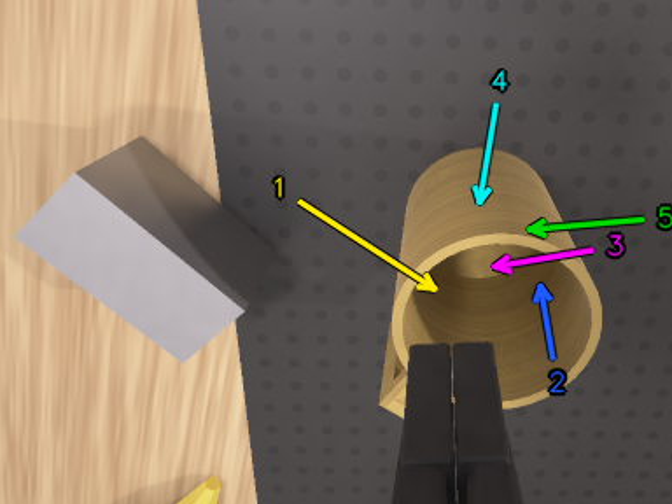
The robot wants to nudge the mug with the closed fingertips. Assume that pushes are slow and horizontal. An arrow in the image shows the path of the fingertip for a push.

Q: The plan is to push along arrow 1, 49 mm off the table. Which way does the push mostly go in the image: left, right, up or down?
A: right

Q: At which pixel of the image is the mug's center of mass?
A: (475, 265)

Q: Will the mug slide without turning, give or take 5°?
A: No.
